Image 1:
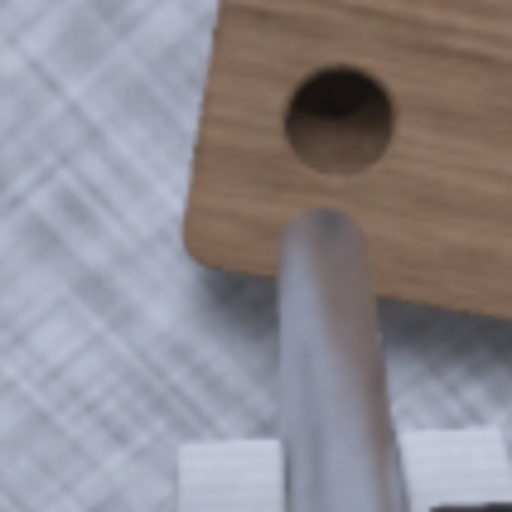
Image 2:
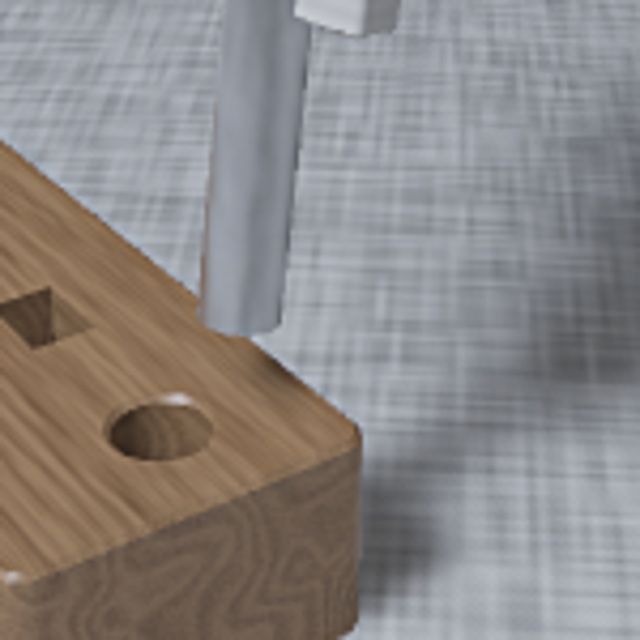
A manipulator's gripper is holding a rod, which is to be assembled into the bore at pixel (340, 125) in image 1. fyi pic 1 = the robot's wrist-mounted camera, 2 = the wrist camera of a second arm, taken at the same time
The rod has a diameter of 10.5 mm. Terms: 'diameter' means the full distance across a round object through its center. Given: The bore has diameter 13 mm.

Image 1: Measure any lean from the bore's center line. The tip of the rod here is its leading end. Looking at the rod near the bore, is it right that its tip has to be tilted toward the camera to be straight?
No

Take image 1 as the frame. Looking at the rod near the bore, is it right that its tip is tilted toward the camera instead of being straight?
Yes

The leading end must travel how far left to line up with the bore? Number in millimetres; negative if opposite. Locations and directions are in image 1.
-4

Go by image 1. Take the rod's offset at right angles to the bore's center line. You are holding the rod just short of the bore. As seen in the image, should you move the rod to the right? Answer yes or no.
Yes

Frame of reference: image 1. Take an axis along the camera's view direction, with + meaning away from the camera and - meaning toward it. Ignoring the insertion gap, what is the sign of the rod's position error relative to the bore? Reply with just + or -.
+

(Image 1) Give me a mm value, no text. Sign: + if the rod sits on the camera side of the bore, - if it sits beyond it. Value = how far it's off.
-11

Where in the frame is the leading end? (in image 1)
[321, 249]

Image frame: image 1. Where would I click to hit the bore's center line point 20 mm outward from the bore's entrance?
[349, 174]

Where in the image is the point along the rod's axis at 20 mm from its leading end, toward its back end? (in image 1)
[330, 340]

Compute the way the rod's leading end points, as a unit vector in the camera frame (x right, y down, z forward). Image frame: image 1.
[-0.04, -0.57, 0.82]

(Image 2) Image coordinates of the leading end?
[239, 317]

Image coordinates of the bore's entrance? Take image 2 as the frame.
[161, 426]

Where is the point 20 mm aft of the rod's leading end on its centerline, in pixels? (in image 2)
[253, 165]

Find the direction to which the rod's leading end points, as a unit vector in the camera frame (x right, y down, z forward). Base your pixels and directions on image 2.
[-0.12, 0.85, 0.52]

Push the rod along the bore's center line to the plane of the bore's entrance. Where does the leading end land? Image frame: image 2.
[241, 398]

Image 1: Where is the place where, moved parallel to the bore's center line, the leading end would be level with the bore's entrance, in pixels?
[318, 216]

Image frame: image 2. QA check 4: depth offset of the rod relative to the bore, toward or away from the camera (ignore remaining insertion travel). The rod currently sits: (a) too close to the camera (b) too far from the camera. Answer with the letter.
b

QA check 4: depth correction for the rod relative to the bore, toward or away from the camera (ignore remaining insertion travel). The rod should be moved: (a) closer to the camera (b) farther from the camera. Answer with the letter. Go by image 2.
a
